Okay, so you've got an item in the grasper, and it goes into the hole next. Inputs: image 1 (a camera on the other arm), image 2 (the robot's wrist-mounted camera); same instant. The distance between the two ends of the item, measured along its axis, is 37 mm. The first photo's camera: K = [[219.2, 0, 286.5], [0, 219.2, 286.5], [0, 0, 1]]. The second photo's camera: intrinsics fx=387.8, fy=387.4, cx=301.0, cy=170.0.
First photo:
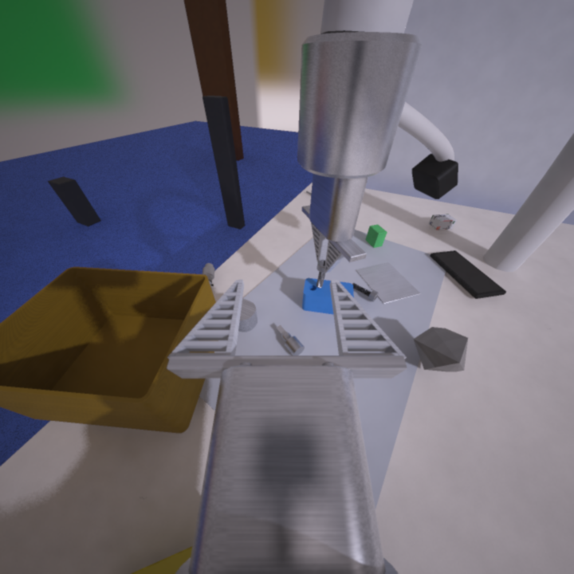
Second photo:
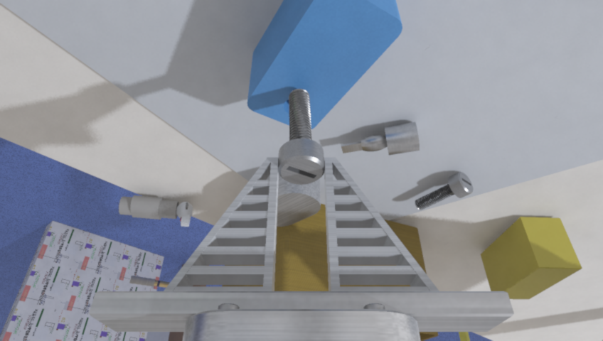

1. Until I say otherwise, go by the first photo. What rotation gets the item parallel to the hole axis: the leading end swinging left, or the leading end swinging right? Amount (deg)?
right, 2 degrees

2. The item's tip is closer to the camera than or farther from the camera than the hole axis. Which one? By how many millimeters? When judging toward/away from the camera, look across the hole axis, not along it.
farther, 3.0 mm

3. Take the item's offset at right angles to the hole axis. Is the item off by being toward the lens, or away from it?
Away from the lens, 3.0 mm.

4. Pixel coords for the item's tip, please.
x=319, y=285

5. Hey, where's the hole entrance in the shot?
x=312, y=287

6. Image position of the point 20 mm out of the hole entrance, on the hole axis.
x=314, y=276

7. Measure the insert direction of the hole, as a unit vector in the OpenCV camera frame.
[-0.01, 0.71, 0.71]

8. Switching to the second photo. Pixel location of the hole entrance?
x=295, y=106

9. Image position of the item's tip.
x=299, y=96

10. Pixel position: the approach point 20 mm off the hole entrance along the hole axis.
x=294, y=145

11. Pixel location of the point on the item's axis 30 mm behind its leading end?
x=301, y=156

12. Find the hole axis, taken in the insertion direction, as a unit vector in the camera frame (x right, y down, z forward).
[0.00, -0.81, 0.58]

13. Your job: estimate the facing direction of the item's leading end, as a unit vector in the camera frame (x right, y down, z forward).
[-0.03, -0.79, 0.61]

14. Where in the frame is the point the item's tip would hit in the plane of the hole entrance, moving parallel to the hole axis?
x=299, y=91

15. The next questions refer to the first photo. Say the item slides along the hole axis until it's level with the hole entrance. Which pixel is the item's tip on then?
x=319, y=287
